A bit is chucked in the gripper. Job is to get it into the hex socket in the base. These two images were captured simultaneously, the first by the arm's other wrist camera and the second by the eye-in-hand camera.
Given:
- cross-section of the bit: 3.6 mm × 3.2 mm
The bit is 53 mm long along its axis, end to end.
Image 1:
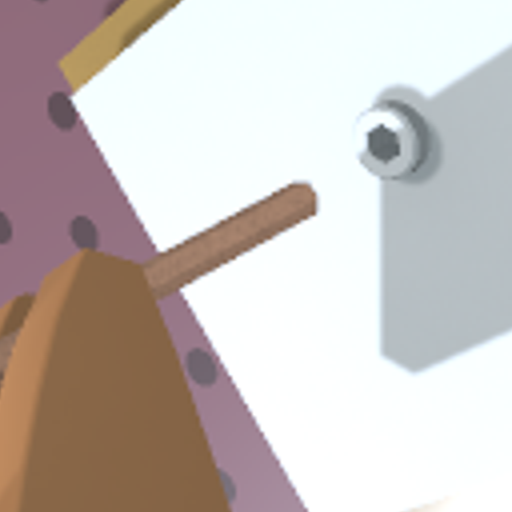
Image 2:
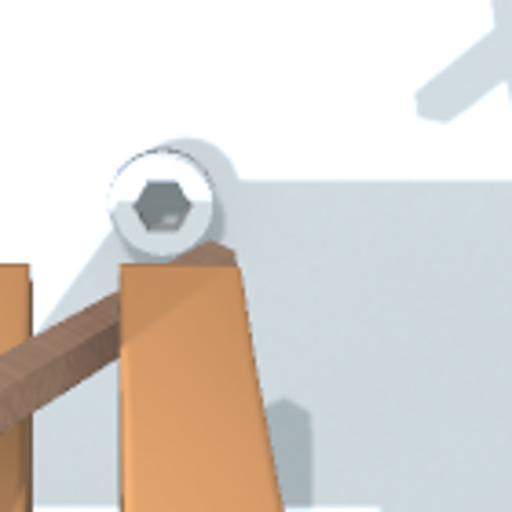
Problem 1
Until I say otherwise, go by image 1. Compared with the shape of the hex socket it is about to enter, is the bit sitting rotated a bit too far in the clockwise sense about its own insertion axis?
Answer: Yes
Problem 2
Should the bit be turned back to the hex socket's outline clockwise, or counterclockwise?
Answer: counterclockwise
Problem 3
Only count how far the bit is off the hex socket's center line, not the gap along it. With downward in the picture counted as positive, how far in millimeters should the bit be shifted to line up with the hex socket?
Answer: -1.2 mm
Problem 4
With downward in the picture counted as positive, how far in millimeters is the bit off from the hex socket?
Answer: +1.2 mm
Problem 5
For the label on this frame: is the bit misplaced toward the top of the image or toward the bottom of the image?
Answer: Bottom
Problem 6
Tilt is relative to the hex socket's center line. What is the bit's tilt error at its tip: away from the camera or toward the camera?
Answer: The tip is off by 18° toward the camera.
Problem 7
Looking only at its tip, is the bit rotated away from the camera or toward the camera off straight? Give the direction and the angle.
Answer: Toward the camera, 18°
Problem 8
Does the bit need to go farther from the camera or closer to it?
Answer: Farther from the camera, by 2.7 mm.
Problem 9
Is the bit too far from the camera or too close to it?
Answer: Too close to the camera, by 2.7 mm.
